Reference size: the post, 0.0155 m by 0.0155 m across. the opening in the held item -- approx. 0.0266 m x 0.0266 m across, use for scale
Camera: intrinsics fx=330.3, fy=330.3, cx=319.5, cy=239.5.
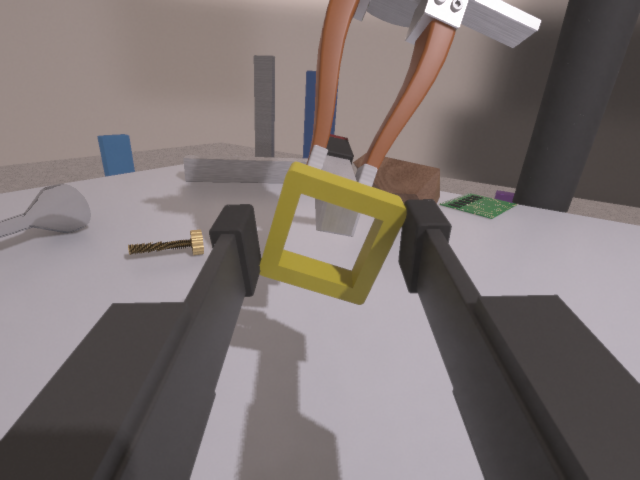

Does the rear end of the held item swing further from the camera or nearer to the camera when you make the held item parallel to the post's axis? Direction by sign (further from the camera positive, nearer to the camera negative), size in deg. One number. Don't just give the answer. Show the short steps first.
If it were straight, the held item would be seen about 30° from end-on
It's seen about 25° from end-on
Its rear end leans 30 - 25 = 5° nearer to the camera, so its leading end points further from the camera
Answer: 5

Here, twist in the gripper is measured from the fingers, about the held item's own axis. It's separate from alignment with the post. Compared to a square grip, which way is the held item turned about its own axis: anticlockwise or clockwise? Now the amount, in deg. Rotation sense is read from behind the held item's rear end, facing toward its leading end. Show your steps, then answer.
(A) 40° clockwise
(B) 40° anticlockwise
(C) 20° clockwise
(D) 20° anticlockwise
Across its leading end, its midline runs from (277, 212) to (380, 245)
Square in the fingers, that would run from (275, 229) to (384, 228)
So it's rolled about 20° clockwise
Answer: C

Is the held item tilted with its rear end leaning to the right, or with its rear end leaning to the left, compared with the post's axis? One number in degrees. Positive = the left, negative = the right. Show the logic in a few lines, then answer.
Leading end at (329, 229)
10 mm back along its center line: (328, 241)
If it were straight, that would be at (331, 244)
The difference has a component of 2.0 px to the left
At about 3.07 px/mm, that's 2.0 / 3.07 = 0.7 mm
Its rear end leans asin(0.7 / 10) = 4° that way, so its leading end points to the right
Answer: 4

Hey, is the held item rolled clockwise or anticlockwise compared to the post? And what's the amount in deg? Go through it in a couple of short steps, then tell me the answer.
Across its leading end, its midline runs from (277, 212) to (380, 245)
Matched to the post, that would run from (275, 217) to (382, 241)
So it's rolled about 6° clockwise
Answer: 6° clockwise

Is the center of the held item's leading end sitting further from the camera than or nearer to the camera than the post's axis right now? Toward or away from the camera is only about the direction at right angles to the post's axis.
nearer

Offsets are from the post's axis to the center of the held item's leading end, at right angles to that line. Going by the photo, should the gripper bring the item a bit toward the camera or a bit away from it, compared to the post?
A bit away from the camera, 3.4 mm.
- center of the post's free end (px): (339, 219)
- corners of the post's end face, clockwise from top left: (327, 201), (359, 207), (351, 235), (320, 229)
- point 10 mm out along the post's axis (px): (342, 231)
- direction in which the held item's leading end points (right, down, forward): [0.05, -0.45, 0.89]
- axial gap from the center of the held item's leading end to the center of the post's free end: 12.6 mm
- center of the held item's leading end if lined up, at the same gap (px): (342, 235)
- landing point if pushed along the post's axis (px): (327, 212)
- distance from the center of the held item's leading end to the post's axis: 5.5 mm
